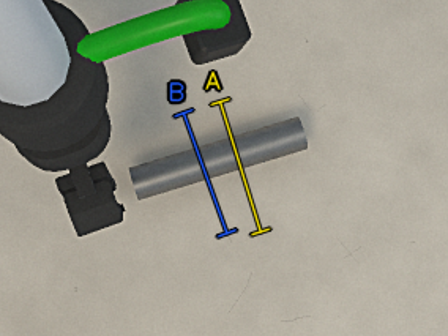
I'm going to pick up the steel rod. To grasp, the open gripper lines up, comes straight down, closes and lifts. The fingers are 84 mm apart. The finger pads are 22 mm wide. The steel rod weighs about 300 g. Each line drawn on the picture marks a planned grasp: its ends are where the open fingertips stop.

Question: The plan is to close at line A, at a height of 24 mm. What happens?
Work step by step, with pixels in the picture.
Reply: Open fingertips: [220, 101] and [260, 231]
Way in: clear.
Between the pads: nothing. They close 2 mm short of it.
Answer: The fingers miss it, and close on air.
